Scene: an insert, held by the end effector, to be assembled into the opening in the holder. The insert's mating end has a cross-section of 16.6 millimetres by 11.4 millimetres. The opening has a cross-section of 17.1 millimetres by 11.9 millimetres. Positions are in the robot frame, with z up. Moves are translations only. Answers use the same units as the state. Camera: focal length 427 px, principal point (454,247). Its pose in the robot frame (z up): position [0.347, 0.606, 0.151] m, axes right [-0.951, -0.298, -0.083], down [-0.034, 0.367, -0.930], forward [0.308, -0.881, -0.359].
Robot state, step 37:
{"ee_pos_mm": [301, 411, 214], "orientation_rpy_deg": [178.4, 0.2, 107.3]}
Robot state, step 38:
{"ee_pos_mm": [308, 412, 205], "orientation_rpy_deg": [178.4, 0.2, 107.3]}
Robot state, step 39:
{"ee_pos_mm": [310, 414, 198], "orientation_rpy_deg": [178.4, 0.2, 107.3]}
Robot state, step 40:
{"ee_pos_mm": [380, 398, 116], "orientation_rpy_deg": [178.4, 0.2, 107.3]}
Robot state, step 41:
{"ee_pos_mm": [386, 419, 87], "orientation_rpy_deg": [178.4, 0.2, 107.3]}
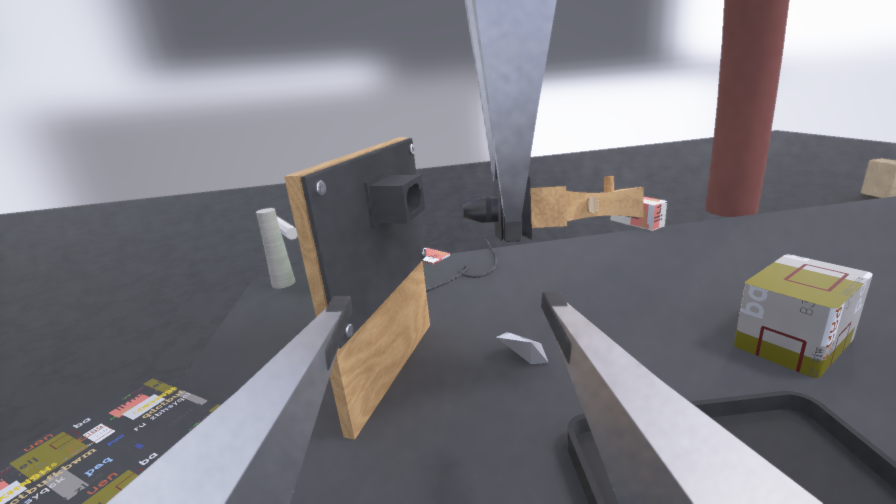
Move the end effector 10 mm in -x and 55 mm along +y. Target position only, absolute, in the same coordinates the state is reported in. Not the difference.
[376, 474, 87]
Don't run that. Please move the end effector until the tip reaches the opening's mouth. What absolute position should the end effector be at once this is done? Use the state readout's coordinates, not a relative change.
[410, 419, 93]
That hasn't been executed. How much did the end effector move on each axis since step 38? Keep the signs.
[78, 7, -118]
